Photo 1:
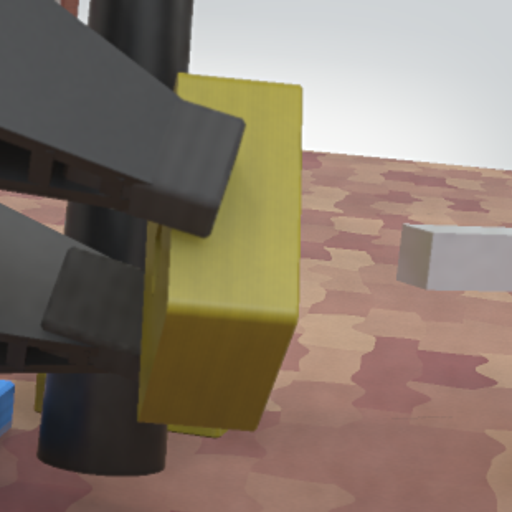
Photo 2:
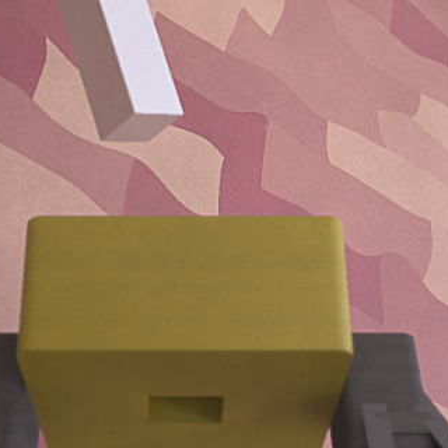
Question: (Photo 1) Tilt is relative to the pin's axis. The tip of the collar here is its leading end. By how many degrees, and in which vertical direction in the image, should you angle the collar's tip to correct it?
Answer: 4° up
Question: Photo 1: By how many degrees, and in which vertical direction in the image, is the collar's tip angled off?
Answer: 4° down
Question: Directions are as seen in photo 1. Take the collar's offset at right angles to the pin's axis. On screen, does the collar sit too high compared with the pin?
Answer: No
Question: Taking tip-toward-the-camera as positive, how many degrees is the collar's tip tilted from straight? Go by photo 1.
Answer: 22 degrees
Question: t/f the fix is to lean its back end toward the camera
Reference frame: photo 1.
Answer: true
